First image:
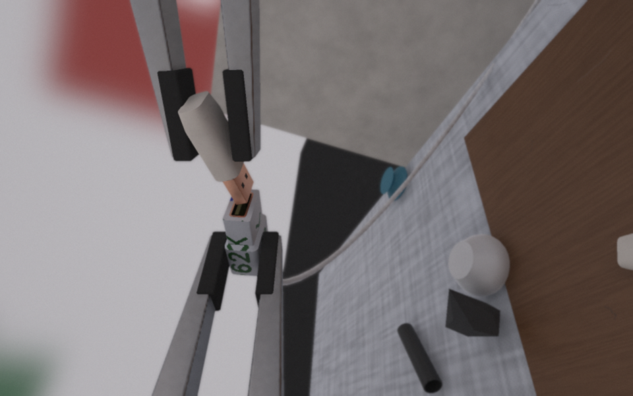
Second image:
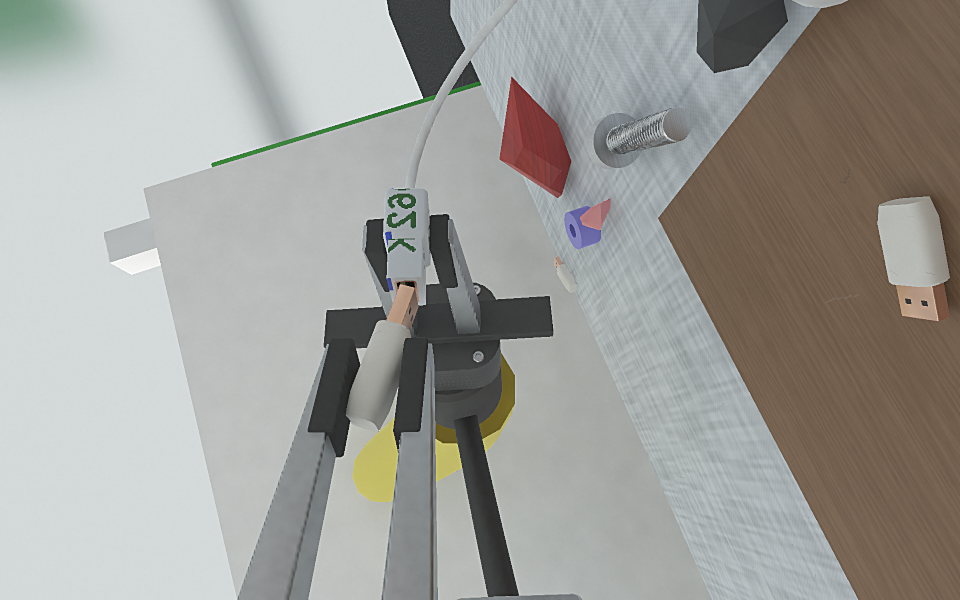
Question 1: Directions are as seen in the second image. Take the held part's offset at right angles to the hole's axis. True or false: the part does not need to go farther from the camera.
False

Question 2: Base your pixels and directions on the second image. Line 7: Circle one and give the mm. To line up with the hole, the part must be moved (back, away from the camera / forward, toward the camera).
Back, away from the camera, 3.2 mm

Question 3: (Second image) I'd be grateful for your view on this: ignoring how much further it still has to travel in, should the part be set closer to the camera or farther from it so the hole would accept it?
farther

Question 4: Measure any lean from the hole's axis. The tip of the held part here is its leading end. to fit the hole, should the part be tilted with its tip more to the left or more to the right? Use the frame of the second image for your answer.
left

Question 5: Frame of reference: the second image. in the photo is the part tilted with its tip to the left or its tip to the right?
right

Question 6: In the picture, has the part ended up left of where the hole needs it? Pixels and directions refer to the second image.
No

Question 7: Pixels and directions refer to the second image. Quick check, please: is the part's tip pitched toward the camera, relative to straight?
Yes
